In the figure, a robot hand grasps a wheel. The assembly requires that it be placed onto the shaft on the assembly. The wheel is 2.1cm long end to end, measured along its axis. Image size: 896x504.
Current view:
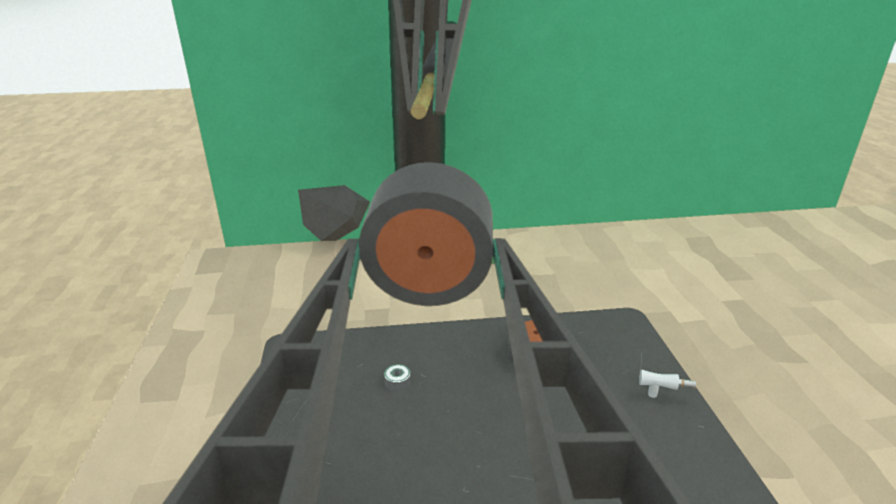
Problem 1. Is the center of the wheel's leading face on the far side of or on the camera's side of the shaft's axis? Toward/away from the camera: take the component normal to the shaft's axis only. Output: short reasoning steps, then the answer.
Leading end at (431, 218), shaft at (418, 111)
Gap along the axis ≈ 0.9 mm
Pushed straight on, it lands at (431, 216)
Its miss has a component of 97.2 px away from the camera
Scale that way ≈ 3.05 px/mm
Offset = 97.2 / 3.05 = 31.9 mm
=> far side
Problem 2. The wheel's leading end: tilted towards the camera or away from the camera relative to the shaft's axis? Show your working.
Leading end at (431, 218)
20 mm back along its center line: (425, 251)
If it were straight, that would be at (424, 249)
The difference has a component of 2.0 px away from the camera
At about 2.98 px/mm, that's 2.0 / 2.98 = 0.7 mm
Its back end leans asin(0.7 / 20) = 2° that way, so its leading end points towards the camera
=> towards
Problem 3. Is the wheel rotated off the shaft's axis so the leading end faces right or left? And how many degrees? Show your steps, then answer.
Leading end at (431, 218)
20 mm back along its center line: (425, 251)
If it were straight, that would be at (424, 249)
The difference has a component of 1.5 px right
At about 3.46 px/mm, that's 1.5 / 3.46 = 0.4 mm
Its back end leans asin(0.4 / 20) = 1° that way, so its leading end points left
=> left, 1 degree
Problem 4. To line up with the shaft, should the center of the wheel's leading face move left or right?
left
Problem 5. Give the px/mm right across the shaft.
3.5
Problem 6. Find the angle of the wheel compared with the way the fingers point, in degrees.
6 degrees
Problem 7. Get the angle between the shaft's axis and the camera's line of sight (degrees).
18 degrees
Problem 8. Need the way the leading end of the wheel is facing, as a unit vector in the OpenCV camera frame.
[0.06, -0.54, 0.84]
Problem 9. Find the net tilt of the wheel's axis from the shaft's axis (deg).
2 degrees
